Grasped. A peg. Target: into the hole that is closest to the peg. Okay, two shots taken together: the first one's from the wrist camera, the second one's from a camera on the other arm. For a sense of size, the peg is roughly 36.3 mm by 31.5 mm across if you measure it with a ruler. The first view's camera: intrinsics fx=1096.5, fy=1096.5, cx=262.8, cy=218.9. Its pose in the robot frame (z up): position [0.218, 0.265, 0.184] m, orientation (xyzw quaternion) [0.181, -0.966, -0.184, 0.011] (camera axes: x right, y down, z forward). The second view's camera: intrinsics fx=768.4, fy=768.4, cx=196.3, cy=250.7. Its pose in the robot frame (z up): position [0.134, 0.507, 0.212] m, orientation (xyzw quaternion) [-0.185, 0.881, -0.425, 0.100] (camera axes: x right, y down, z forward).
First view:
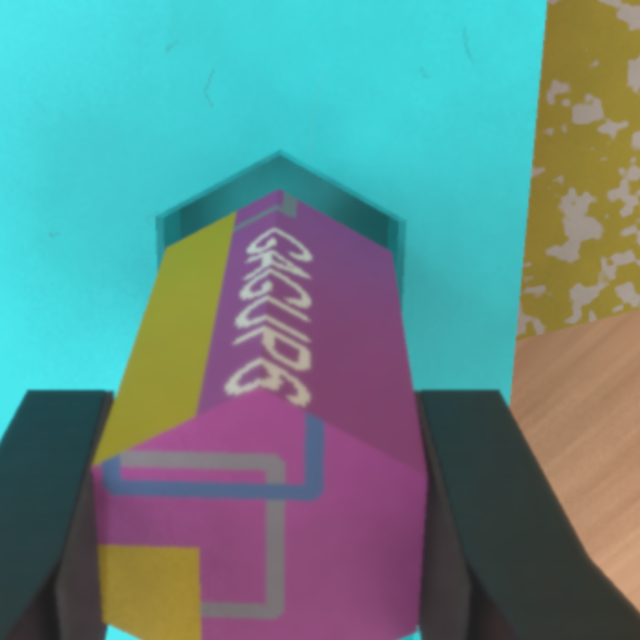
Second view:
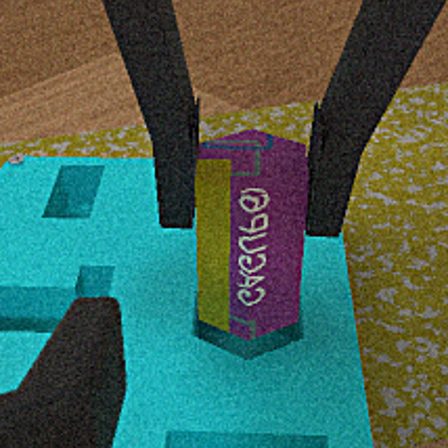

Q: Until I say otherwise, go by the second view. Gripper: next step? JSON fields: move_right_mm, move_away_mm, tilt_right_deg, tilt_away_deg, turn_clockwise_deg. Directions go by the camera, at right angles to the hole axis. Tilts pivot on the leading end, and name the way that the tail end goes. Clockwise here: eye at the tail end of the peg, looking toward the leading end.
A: {"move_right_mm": 0.0, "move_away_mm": 0.8, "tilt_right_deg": 0, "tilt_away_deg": 0, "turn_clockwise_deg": 0}
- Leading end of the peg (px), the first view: [278, 309]
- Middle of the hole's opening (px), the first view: [279, 284]
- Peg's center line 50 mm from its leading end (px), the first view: [260, 527]
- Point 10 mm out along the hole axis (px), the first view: [277, 314]
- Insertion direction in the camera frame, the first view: [0.05, -0.36, 0.93]
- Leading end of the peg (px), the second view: [248, 301]
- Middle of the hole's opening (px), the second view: [247, 314]
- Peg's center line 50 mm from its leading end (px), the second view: [251, 171]
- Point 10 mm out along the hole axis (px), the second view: [248, 292]
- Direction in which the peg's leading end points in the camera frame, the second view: [0.02, 0.79, 0.62]
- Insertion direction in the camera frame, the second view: [0.02, 0.79, 0.62]
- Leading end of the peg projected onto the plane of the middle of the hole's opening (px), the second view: [247, 316]
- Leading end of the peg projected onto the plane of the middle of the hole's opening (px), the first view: [279, 289]
